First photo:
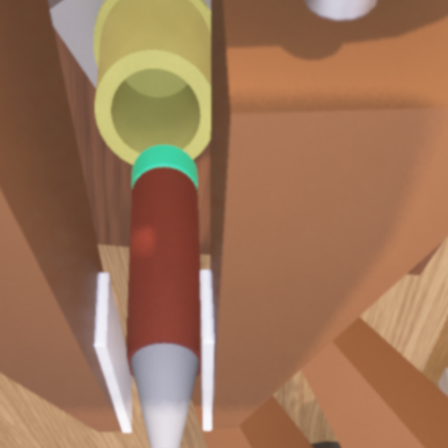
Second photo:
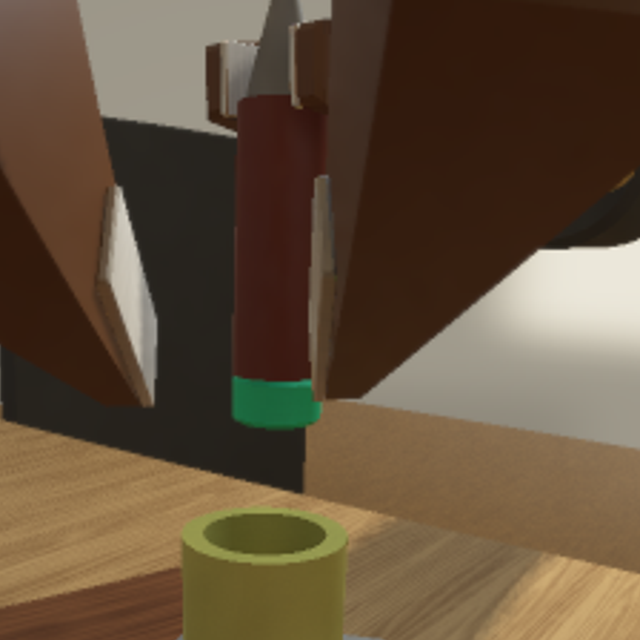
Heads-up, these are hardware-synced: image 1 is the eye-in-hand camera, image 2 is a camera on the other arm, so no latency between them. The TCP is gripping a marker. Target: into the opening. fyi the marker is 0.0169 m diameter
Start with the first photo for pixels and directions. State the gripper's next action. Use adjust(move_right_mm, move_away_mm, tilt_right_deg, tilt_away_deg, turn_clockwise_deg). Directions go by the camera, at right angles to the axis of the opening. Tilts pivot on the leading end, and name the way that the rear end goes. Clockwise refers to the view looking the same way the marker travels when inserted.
adjust(-2.4, 0.3, 0, 0, 0)
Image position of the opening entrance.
(156, 116)
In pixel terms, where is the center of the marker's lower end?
(164, 172)
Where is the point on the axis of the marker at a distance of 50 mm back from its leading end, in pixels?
(164, 326)
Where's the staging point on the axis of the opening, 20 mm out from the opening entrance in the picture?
(155, 164)
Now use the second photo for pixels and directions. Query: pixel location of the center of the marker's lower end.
(276, 420)
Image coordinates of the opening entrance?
(264, 532)
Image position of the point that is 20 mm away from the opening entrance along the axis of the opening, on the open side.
(266, 435)
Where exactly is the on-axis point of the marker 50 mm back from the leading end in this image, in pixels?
(282, 155)
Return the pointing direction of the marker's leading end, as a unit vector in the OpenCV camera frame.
[-0.02, 0.97, 0.24]
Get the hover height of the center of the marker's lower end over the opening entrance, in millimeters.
23 mm
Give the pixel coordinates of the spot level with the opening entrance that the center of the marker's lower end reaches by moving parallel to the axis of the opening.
(273, 535)
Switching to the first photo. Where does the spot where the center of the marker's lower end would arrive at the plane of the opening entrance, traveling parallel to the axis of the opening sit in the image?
(164, 115)
